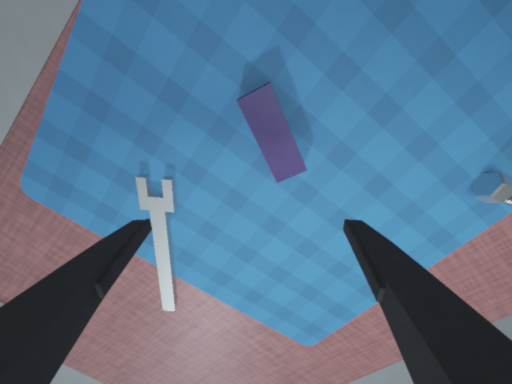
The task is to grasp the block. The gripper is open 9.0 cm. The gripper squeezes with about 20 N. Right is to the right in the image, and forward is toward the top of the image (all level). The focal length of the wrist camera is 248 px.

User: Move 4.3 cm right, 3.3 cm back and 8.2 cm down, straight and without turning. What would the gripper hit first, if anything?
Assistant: Nothing

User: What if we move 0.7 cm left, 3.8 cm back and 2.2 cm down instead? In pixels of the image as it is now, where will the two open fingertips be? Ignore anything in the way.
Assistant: (167, 254) and (312, 255)

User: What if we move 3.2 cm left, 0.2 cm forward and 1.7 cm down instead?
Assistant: (106, 201) and (273, 201)

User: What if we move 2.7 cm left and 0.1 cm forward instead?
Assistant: (95, 220) and (284, 220)

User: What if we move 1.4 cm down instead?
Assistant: (162, 208) and (335, 208)

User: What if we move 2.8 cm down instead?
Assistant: (171, 196) and (329, 196)

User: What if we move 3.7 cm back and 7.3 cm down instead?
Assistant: (197, 210) and (310, 210)

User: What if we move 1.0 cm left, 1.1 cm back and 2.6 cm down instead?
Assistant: (156, 213) and (310, 213)
